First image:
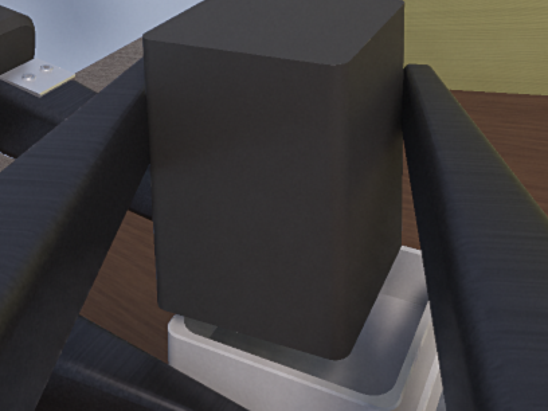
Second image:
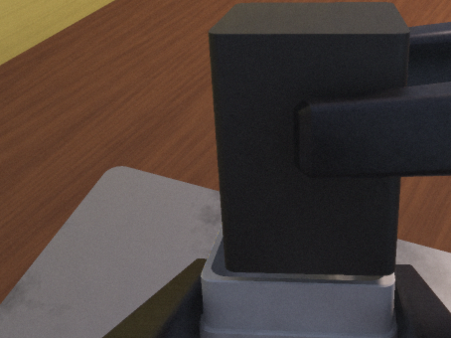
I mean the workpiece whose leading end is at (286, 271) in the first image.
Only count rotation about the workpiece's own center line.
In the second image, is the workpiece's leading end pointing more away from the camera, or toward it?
away

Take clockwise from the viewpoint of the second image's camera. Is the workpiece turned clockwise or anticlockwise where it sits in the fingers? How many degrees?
clockwise, 19°

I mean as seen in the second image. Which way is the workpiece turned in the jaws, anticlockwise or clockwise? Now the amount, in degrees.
clockwise, 19°
